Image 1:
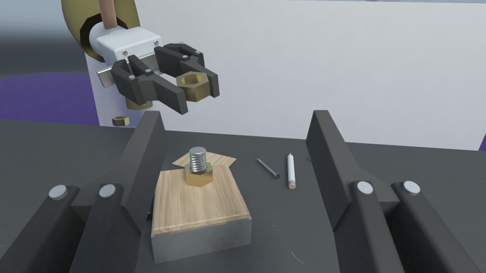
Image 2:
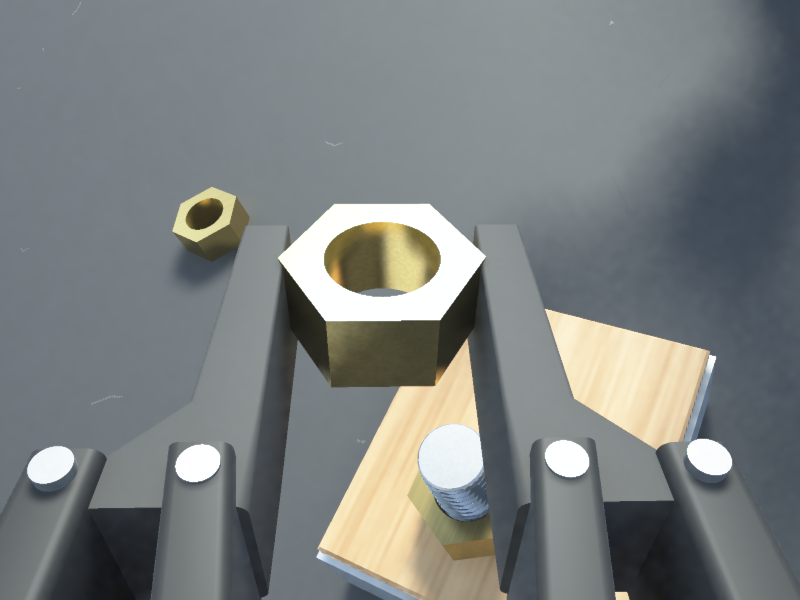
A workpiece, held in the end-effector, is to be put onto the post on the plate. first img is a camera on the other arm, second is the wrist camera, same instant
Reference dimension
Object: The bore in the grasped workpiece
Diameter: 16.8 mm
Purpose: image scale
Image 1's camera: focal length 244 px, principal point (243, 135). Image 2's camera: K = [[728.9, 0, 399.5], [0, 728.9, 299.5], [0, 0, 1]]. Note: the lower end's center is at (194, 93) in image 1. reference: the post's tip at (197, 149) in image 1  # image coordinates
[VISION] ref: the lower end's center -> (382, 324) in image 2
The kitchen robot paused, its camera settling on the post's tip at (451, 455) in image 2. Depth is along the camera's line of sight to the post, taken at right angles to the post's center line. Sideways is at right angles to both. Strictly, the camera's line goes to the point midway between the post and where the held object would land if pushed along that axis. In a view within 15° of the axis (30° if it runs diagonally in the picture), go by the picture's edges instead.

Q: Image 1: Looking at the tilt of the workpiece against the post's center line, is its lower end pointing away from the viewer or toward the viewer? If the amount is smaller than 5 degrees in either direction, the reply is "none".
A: away

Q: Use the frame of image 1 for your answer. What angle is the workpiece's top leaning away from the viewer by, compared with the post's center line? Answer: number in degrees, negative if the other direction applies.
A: -19

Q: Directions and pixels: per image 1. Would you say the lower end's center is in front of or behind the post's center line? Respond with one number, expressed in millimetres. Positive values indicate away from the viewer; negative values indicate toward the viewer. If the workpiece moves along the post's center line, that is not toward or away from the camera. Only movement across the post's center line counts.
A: 0.1

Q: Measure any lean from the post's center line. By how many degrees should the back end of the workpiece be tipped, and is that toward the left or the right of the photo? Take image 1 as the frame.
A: 6°, toward the right.

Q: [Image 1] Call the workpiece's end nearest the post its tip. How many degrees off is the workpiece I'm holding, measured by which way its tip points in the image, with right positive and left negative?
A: 6°

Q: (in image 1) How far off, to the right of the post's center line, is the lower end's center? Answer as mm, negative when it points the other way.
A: -0.4

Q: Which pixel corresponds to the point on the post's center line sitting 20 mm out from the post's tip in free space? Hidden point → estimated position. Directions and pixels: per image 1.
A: (196, 130)

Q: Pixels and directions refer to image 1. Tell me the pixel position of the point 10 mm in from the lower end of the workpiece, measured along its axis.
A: (192, 83)

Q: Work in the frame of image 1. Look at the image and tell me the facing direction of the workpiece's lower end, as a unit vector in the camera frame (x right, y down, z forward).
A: [0.02, 0.75, 0.67]

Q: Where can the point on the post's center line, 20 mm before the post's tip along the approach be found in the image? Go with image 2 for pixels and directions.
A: (430, 416)

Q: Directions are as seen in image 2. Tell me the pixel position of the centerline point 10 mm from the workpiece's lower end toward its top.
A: (382, 276)

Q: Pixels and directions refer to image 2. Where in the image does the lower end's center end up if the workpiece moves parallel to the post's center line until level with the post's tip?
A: (452, 456)

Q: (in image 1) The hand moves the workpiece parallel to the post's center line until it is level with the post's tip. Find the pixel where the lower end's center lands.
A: (197, 149)
